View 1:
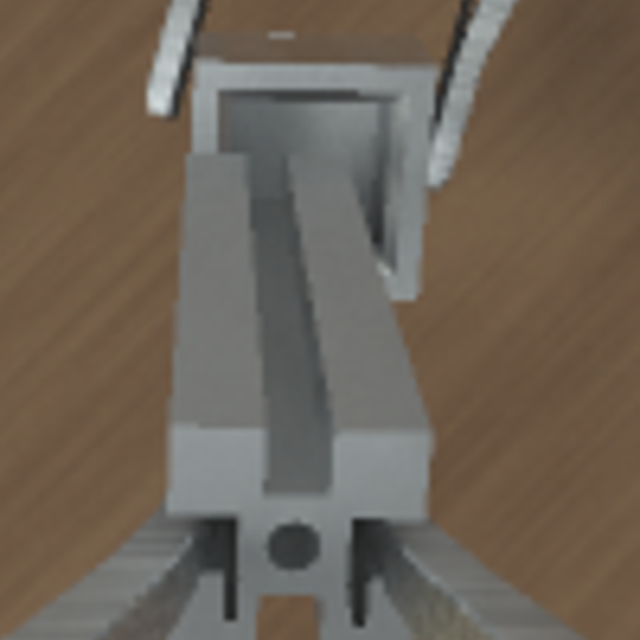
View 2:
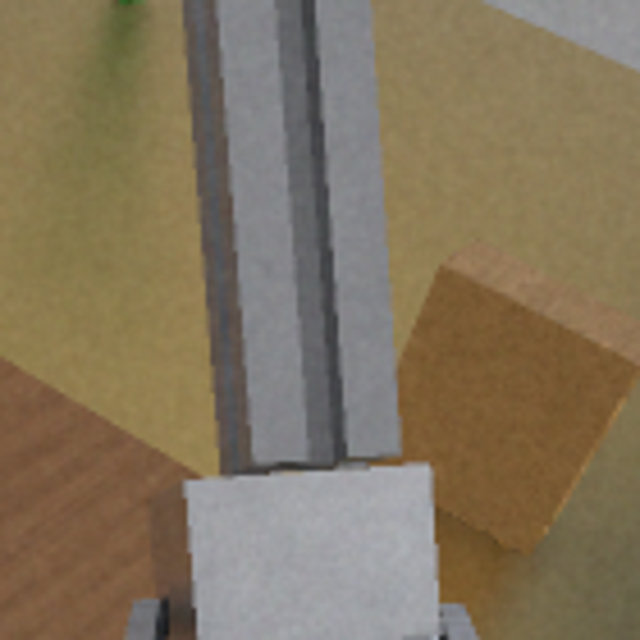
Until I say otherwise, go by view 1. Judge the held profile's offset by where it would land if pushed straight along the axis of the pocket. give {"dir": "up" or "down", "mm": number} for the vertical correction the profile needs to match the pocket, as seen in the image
{"dir": "up", "mm": 6}
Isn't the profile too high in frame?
No
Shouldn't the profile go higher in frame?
Yes
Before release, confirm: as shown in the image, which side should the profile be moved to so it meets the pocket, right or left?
Right
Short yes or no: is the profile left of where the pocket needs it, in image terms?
Yes
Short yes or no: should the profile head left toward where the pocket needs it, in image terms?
No
